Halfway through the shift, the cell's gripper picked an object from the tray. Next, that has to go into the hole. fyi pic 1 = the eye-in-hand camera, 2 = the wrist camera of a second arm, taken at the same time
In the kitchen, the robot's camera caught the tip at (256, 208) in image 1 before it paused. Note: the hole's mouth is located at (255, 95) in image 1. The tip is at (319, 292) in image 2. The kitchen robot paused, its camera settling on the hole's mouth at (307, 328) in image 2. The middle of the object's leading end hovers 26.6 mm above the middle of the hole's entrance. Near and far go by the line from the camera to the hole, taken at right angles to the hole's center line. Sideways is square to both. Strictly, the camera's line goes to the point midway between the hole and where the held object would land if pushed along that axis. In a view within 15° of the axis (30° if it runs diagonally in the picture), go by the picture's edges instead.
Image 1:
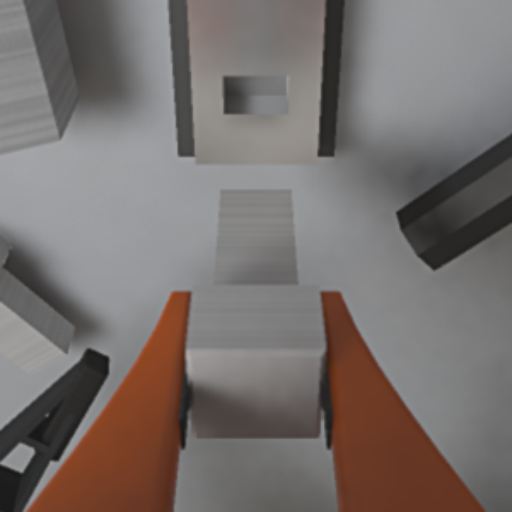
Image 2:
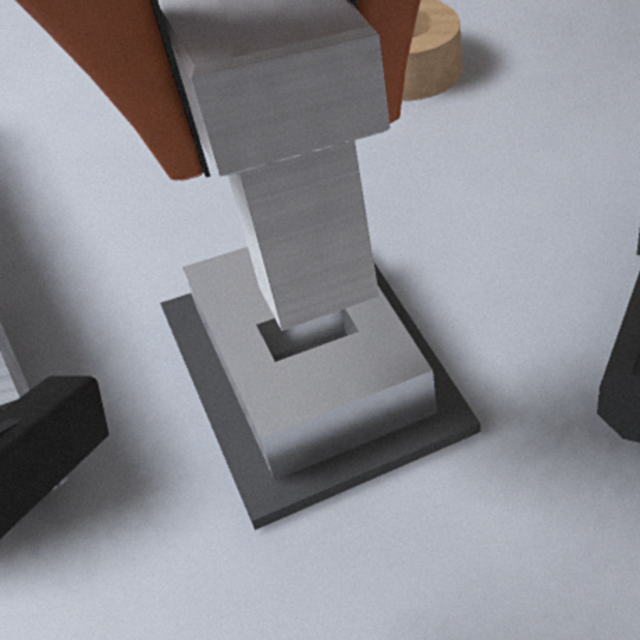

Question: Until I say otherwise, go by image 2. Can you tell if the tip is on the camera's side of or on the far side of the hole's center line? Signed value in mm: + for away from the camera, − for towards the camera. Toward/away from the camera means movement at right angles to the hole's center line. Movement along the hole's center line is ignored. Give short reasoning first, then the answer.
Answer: Image 2: tip at (319, 292), hole at (307, 328)
Image 1: tip at (256, 208), hole at (255, 95)
Let g be the gap along the axis, d the offset away from image 2's camera, and s the offset to the right in image 2
s ≈ 3.8 mm
In image 2 it looks 5.9 mm out along the axis: 0.71 g + 0.7 d - 0.01 s = 5.9
In image 1 it looks 29.7 mm out along the axis: 0.5 g - 0.85 d + 0.17 s = 29.7
Solving: g = 26.6 mm, d = -18.5 mm
=> -18.5
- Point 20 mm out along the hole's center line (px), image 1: (255, 134)
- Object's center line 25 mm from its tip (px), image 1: (256, 279)
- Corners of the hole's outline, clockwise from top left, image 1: (222, 76), (288, 76), (287, 114), (223, 114)
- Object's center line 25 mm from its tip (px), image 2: (295, 183)
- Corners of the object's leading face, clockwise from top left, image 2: (259, 288), (353, 257), (379, 296), (281, 330)
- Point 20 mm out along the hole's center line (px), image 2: (291, 259)
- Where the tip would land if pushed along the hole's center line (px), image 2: (339, 385)
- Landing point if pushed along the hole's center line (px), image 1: (256, 150)
